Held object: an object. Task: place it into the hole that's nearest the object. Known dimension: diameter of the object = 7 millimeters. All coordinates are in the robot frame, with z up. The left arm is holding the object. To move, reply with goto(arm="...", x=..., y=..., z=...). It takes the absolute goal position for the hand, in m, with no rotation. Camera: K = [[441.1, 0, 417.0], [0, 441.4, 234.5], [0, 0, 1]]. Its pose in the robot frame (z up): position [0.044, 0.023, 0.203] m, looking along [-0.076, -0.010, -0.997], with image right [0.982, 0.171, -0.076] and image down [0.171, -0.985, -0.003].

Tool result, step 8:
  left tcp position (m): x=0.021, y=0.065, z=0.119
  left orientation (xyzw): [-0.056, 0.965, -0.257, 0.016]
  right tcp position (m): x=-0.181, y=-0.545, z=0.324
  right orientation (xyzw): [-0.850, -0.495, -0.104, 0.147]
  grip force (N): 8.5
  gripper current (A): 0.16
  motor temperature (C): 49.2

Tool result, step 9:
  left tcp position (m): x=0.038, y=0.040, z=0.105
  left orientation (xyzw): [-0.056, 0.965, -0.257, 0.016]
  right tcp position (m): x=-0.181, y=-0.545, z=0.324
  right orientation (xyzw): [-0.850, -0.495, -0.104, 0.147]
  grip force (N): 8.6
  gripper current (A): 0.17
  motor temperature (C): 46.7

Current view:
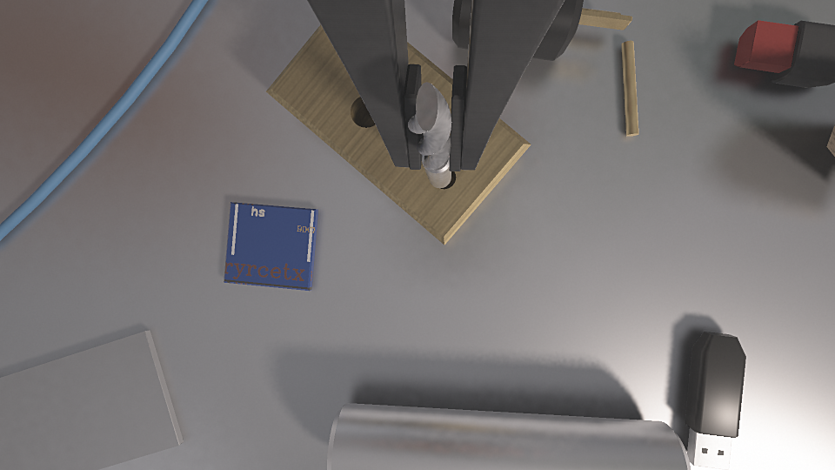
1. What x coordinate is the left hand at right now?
0.038

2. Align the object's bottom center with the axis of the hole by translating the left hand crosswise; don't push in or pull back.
goto(arm="left", x=0.039, y=0.041, z=0.105)

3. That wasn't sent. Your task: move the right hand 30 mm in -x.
goto(arm="right", x=-0.211, y=-0.545, z=0.324)
